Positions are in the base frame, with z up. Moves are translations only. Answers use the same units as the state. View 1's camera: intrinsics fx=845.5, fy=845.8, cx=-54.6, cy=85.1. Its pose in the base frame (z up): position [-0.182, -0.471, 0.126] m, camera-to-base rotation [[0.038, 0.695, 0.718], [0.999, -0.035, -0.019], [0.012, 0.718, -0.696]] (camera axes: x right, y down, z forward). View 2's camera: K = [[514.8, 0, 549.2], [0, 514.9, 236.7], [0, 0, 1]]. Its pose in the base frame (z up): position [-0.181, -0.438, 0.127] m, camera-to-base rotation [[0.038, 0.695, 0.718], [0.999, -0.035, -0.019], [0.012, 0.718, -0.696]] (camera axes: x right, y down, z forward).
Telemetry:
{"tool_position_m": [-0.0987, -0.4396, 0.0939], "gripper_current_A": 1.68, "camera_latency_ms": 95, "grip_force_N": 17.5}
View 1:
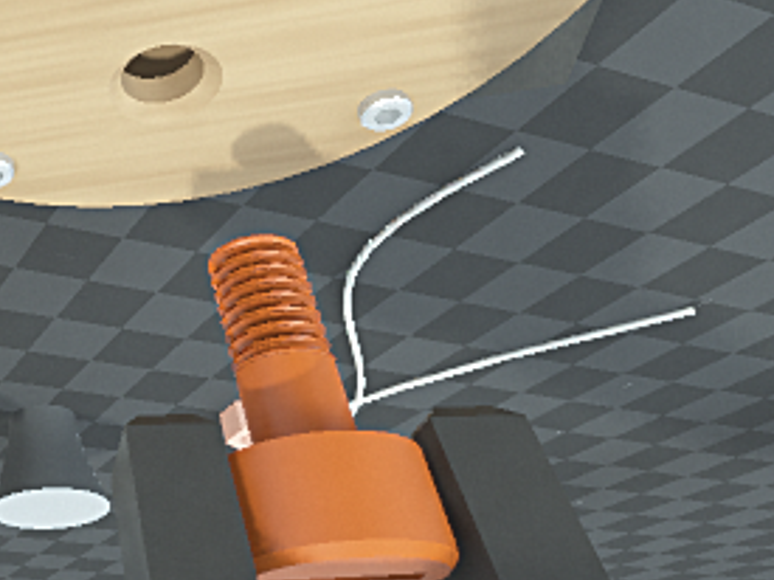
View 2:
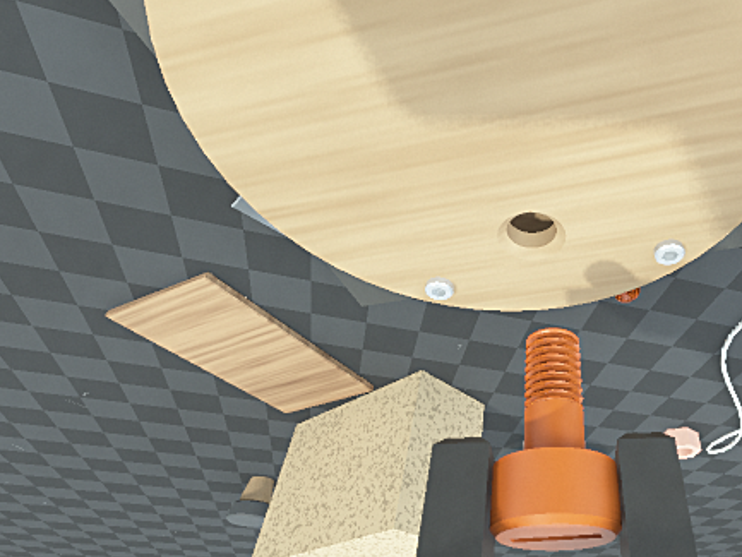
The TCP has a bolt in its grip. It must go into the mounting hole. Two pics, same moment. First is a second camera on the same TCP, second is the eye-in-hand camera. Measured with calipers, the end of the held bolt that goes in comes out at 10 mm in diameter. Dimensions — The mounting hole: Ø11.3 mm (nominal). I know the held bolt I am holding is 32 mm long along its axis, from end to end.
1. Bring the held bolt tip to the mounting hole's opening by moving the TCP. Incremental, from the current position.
[0.0009, -0.0042, -0.0275]
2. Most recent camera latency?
95 ms
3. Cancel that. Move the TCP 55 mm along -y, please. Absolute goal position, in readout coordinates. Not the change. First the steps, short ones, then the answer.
Now at [-0.0987, -0.4396, 0.0939]
Move by [0.0000, -0.0550, 0.0000]
x: -0.0987 + 0.0000 = -0.0987
y: -0.4396 - 0.0550 = -0.4946
z: 0.0939 + 0.0000 = 0.0939
Answer: [-0.0987, -0.4946, 0.0939]
